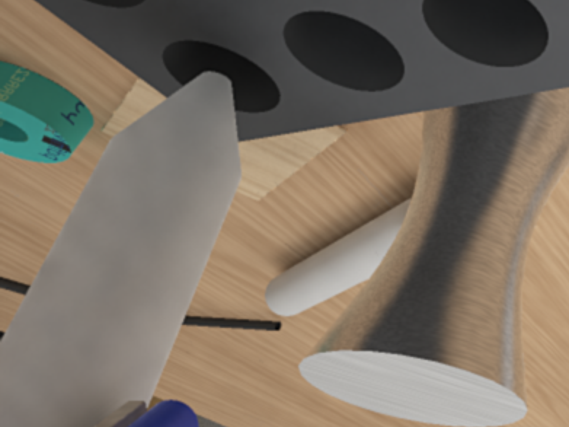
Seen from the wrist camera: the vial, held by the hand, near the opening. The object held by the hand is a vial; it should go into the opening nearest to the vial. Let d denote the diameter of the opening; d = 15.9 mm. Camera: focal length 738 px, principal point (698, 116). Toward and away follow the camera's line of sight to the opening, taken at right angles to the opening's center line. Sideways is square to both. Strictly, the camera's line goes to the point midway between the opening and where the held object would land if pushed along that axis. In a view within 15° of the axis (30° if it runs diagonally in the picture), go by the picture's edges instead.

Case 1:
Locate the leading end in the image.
(216, 79)
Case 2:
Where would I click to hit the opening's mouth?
(222, 78)
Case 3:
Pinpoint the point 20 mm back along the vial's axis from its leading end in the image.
(157, 204)
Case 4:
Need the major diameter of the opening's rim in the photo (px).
126
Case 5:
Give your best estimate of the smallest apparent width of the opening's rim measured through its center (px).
56
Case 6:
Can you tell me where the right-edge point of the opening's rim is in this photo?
(277, 105)
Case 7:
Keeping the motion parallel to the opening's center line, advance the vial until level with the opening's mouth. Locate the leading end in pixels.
(221, 72)
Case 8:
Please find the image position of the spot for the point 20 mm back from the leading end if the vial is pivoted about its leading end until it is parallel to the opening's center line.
(137, 198)
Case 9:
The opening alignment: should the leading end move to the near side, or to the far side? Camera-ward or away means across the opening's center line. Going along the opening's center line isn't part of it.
Far side
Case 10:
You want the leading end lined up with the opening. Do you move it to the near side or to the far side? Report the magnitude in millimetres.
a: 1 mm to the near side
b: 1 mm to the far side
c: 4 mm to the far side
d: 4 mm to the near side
b
